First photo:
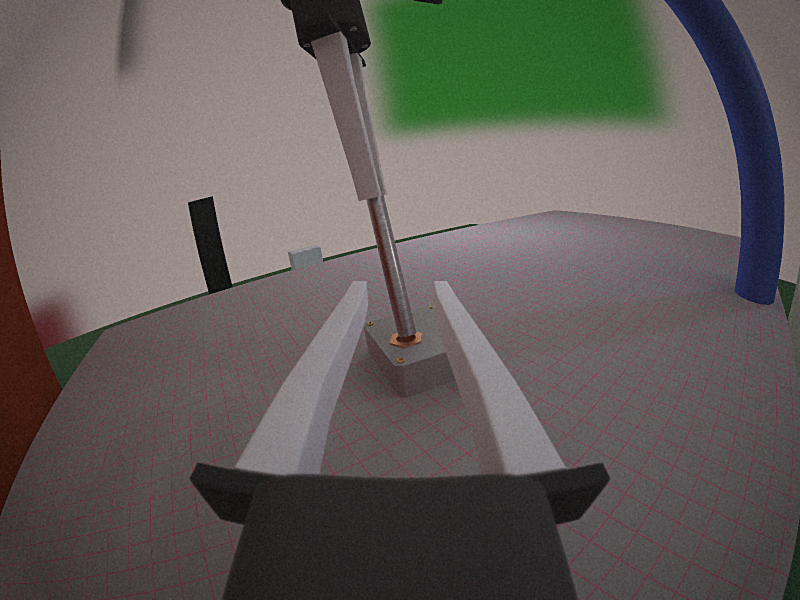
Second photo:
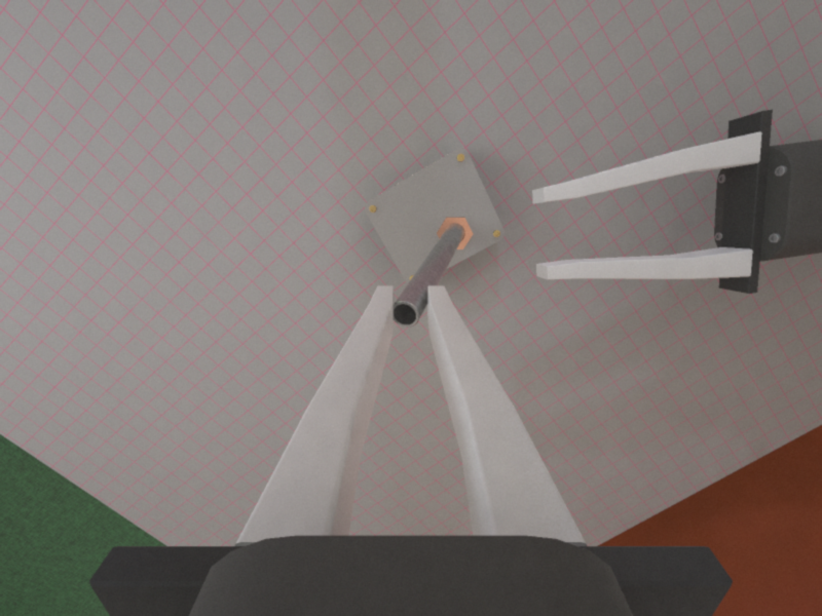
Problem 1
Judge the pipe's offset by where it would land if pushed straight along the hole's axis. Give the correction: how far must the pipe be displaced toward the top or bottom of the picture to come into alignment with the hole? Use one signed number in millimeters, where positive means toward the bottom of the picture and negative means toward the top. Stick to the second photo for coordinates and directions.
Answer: +1.3 mm
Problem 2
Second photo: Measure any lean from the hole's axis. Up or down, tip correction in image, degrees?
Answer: Down 9°
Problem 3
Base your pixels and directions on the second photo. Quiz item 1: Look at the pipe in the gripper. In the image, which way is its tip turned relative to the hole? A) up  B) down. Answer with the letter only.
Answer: A
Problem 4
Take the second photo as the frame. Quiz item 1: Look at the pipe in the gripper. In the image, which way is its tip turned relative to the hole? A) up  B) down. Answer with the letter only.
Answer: A
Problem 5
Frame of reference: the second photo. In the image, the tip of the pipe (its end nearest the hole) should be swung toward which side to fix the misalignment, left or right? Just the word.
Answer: left
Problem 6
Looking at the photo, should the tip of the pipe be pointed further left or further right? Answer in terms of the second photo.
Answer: It should be pointed further left.
